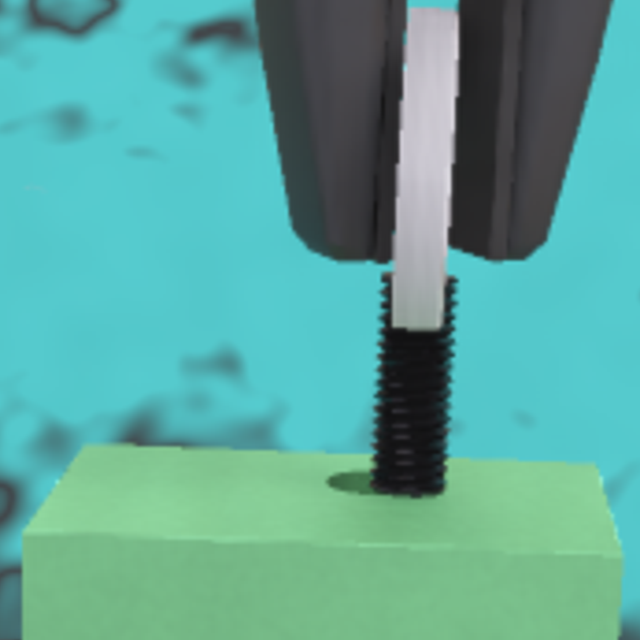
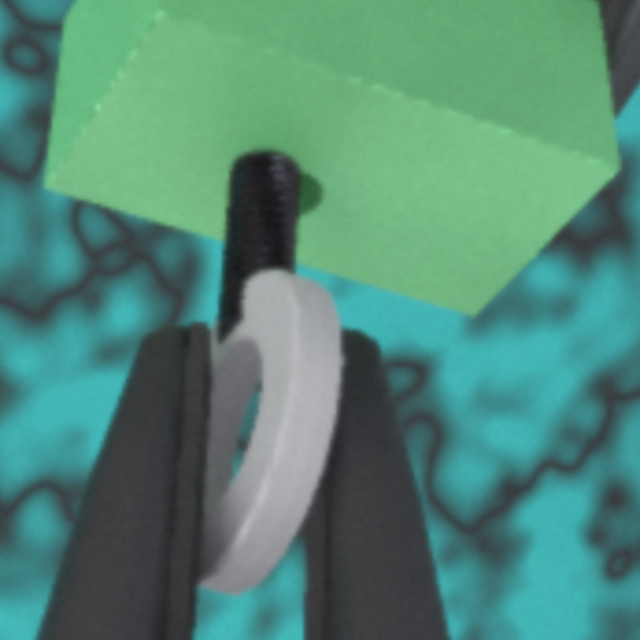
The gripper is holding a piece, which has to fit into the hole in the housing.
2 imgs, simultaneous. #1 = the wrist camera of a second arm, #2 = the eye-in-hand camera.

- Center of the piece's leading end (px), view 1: (407, 489)
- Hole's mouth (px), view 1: (370, 482)
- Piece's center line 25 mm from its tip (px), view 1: (430, 83)
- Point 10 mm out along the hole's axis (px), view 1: (375, 327)
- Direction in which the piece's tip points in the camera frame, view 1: [-0.06, 0.99, 0.15]
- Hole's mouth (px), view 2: (283, 193)
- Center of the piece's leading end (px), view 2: (265, 169)
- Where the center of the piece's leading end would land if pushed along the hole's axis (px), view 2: (266, 166)
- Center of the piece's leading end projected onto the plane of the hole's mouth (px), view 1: (407, 493)
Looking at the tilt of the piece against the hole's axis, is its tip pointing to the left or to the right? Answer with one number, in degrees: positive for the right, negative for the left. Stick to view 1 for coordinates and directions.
-1
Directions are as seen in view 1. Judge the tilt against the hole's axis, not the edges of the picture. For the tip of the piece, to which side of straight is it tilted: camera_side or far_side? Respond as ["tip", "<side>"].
["tip", "camera_side"]
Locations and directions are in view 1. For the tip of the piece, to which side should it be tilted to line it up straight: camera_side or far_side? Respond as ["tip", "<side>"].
["tip", "far_side"]
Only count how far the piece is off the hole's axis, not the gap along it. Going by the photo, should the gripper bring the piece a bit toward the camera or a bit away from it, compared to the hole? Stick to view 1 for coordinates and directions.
A bit away from the camera, 2 mm.
